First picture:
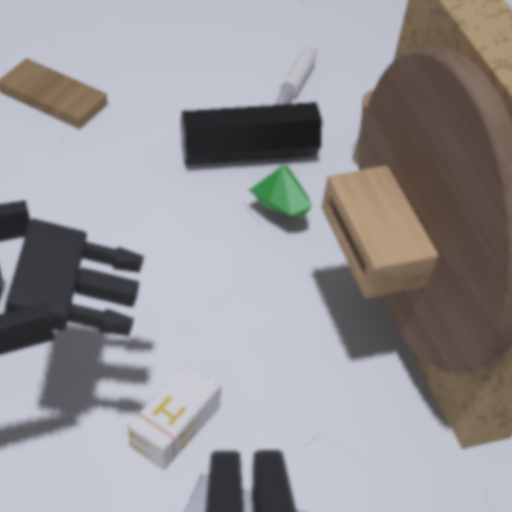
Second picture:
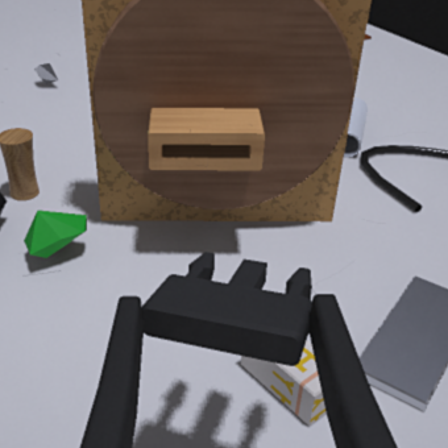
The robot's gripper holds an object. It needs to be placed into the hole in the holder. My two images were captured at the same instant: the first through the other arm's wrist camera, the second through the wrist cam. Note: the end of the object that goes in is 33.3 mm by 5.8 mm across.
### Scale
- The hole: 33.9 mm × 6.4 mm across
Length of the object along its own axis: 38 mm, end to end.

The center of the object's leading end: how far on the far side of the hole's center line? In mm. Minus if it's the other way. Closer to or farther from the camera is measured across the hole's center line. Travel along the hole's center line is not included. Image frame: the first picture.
-10.6
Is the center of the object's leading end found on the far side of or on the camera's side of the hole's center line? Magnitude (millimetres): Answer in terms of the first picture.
Camera's side, 10.6 mm
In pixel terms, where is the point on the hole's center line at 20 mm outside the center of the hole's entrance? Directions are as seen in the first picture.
(289, 246)
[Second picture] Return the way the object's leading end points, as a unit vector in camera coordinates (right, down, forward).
[0.33, -0.32, 0.89]
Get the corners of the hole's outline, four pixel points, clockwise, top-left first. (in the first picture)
(330, 194), (366, 266), (362, 279), (327, 207)
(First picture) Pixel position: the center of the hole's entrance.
(346, 235)
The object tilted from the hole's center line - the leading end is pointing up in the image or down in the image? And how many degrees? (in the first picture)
Down, 24°
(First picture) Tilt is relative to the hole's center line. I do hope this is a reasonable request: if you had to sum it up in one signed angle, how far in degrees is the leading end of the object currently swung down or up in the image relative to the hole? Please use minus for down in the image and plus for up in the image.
-24°
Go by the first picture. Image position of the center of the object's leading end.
(137, 294)
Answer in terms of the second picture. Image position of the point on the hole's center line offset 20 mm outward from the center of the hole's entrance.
(207, 179)
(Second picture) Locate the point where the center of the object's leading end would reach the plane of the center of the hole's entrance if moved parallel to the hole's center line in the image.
(237, 142)
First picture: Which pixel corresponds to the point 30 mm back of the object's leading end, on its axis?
(41, 271)
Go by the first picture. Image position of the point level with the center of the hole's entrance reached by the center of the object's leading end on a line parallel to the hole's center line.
(360, 252)
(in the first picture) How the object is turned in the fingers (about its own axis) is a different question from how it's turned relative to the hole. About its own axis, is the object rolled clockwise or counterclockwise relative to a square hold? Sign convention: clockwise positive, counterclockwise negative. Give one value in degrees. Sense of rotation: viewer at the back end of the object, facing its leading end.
3
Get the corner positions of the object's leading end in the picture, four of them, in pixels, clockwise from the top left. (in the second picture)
(203, 251), (310, 268), (308, 288), (203, 270)
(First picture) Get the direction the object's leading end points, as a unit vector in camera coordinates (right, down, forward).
[0.96, 0.23, 0.15]
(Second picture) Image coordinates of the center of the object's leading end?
(255, 269)
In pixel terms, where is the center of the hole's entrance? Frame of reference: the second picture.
(205, 152)
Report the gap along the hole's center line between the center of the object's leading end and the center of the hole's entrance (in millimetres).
73.9 mm
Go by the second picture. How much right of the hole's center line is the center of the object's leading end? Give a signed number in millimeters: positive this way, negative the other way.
12.1
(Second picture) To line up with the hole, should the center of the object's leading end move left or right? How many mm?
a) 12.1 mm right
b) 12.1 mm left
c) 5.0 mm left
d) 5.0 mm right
b
